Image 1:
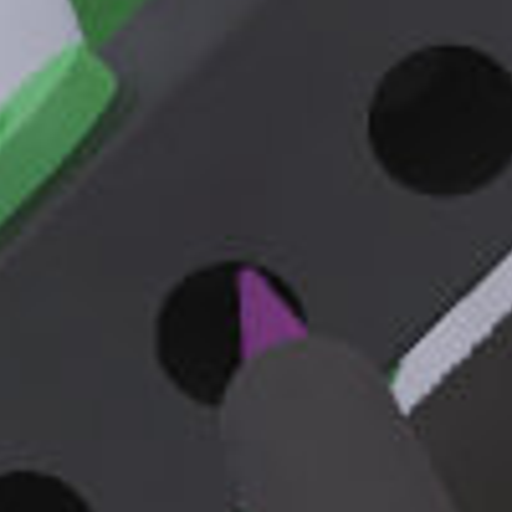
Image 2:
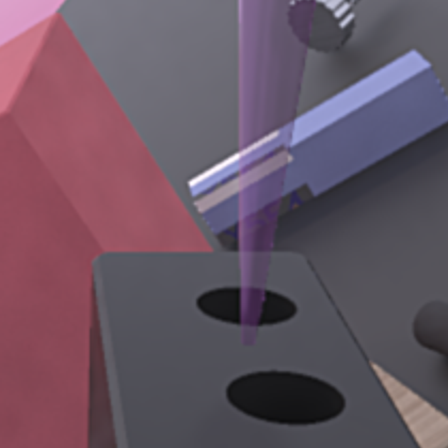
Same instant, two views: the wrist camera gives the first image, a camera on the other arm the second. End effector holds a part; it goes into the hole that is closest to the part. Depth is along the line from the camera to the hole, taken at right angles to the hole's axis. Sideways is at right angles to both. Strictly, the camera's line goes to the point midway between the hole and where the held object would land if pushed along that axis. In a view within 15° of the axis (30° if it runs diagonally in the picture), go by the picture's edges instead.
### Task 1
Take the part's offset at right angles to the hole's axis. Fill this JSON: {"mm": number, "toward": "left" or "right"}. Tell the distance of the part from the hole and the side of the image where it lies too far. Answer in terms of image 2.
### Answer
{"mm": 4.0, "toward": "left"}

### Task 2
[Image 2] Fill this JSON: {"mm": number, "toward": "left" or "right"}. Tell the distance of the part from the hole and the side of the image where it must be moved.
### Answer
{"mm": 4.0, "toward": "right"}

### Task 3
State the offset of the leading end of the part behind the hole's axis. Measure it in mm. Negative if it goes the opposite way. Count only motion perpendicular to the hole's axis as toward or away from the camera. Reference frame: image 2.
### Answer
3.6

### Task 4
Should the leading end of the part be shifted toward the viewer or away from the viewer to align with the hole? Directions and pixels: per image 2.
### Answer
toward
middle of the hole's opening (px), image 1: [231, 335]
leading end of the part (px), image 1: [248, 277]
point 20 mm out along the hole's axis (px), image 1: [258, 411]
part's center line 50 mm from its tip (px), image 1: [335, 489]
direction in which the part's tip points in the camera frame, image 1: [0.02, -0.19, 0.98]
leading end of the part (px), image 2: [248, 343]
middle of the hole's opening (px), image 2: [285, 396]
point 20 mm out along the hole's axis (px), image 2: [305, 198]
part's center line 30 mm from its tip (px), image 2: [274, 35]
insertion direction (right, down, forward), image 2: [0.00, 0.91, 0.41]
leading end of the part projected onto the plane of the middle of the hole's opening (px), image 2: [245, 376]
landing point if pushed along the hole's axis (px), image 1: [243, 265]

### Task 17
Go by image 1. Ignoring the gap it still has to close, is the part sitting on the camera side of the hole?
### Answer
Yes
